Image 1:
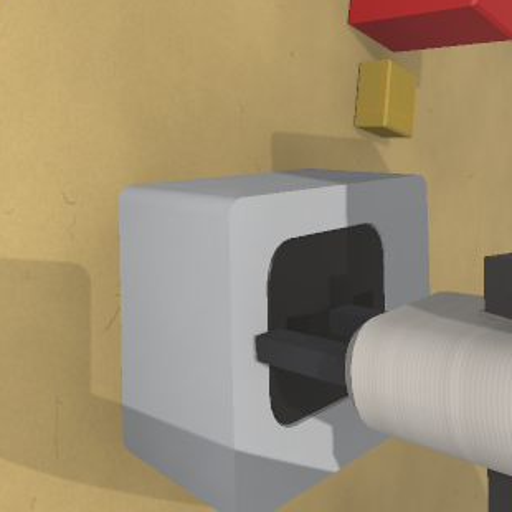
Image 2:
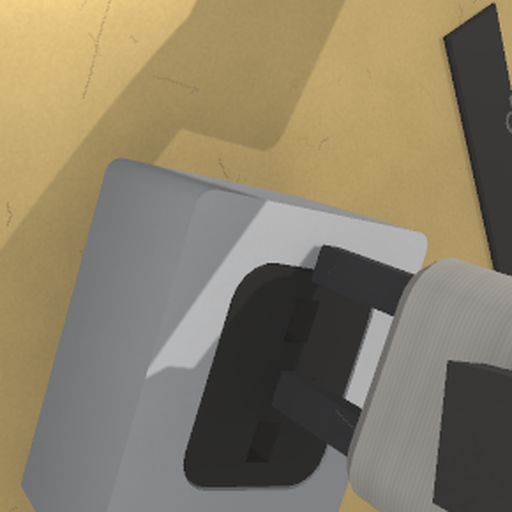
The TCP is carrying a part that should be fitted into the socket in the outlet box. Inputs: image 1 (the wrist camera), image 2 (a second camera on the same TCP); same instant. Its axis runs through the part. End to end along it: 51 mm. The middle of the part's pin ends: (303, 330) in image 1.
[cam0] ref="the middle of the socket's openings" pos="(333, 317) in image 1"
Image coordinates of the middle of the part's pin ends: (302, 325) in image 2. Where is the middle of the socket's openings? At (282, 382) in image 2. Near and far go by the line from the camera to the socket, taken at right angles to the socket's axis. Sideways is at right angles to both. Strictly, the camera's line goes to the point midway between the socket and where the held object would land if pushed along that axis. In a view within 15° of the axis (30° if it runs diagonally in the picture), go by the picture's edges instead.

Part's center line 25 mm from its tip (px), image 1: (480, 369)
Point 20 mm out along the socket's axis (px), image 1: (465, 353)
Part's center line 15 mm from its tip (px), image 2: (395, 373)
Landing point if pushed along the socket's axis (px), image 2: (300, 324)
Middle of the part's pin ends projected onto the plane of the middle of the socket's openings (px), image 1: (301, 329)
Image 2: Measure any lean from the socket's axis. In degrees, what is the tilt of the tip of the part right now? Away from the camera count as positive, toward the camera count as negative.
-5°
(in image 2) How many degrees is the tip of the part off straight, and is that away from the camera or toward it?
5°, toward the camera
